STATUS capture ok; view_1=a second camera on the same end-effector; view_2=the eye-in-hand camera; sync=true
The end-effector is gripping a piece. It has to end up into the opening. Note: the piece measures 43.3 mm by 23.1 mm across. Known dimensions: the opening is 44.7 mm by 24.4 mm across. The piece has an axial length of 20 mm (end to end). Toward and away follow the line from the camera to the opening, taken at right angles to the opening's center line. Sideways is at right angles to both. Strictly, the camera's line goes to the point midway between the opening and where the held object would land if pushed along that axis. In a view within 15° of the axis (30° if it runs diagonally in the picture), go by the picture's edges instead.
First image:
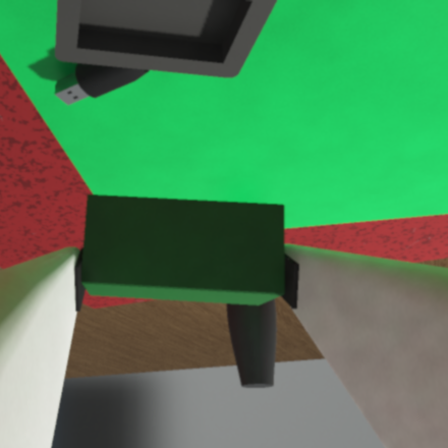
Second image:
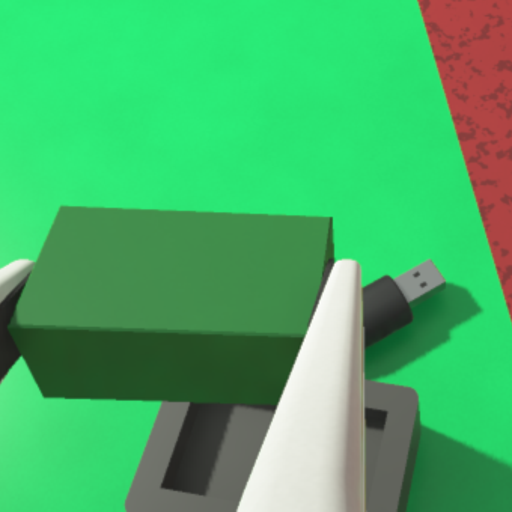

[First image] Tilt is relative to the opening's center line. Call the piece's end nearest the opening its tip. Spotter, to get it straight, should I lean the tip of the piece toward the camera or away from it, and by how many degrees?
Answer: Away from the camera, 10°
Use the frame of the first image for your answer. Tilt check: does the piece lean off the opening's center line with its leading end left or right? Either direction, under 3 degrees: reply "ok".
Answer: right
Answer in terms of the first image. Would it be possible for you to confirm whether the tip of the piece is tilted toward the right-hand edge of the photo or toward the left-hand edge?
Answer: It is tilted toward the right-hand edge.
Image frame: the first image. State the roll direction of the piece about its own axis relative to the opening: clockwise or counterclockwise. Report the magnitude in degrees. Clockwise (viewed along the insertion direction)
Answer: 9 degrees counterclockwise
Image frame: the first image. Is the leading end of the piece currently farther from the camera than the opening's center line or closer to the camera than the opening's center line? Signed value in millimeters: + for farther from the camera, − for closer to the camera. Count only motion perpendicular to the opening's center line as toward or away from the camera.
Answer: 1
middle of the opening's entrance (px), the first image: (159, 25)
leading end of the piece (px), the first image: (180, 212)
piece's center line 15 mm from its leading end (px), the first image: (178, 273)
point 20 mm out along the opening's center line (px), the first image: (161, 84)
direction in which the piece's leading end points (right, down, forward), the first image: [0.06, -0.98, 0.20]
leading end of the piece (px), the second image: (199, 340)
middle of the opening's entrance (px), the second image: (277, 448)
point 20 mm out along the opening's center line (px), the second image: (261, 418)
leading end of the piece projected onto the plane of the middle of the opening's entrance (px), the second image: (259, 445)
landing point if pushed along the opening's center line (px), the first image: (173, 27)
